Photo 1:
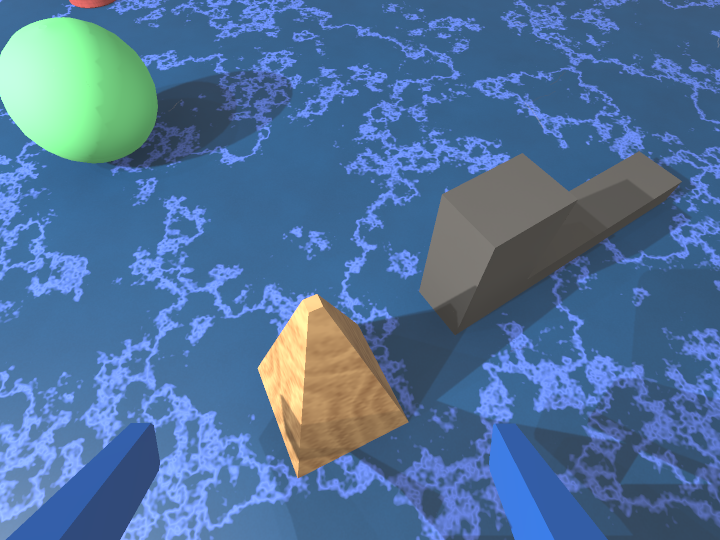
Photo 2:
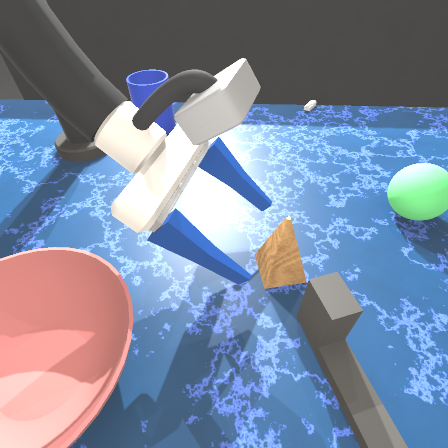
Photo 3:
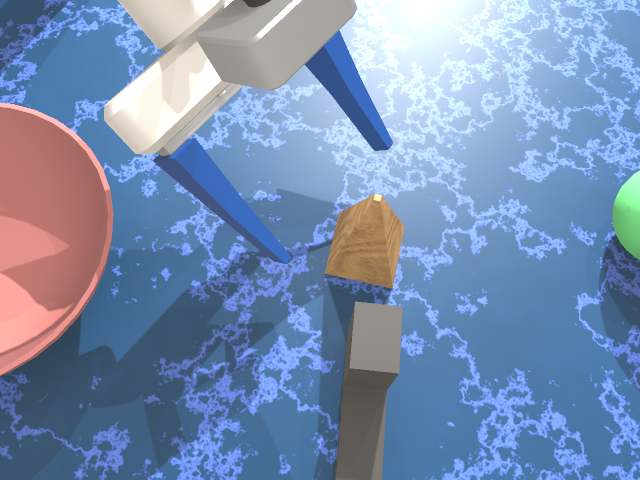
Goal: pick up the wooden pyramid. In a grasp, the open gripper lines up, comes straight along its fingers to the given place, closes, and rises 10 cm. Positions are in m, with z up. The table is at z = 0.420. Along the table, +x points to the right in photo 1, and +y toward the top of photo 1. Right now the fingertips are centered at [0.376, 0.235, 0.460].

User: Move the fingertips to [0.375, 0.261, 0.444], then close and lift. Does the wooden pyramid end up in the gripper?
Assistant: Yes.

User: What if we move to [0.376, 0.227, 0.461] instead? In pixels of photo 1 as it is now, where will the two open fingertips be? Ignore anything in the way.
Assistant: [147, 475] and [497, 476]

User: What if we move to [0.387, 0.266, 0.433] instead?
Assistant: [234, 370] and [485, 370]
